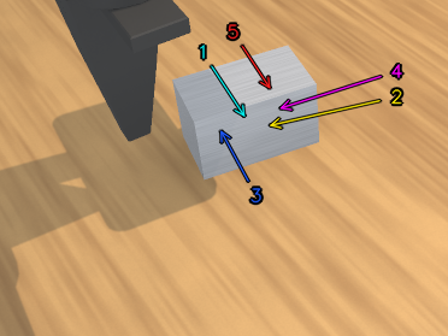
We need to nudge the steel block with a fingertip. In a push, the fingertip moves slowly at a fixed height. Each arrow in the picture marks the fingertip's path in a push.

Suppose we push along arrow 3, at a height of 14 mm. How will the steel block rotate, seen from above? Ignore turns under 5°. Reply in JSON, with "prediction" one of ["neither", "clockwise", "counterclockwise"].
{"prediction": "clockwise"}
